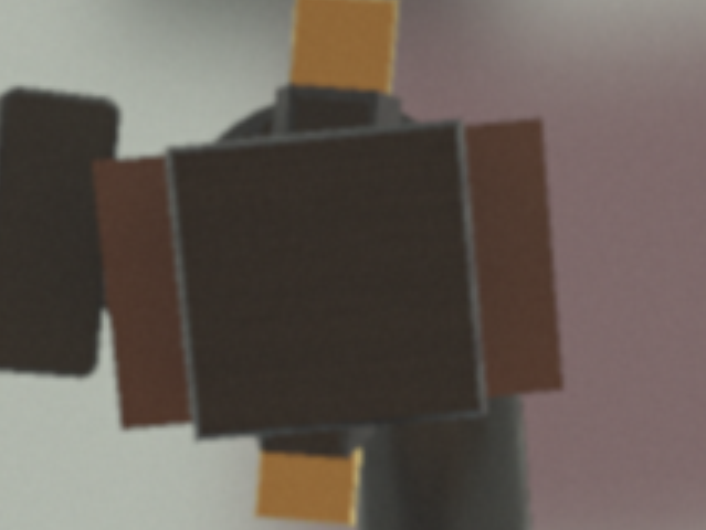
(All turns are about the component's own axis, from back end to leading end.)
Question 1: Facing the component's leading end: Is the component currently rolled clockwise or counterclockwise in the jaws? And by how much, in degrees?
Counterclockwise, 10°
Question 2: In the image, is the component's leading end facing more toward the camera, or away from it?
Toward
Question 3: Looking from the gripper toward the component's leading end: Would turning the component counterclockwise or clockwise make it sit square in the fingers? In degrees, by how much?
Counterclockwise, 10°
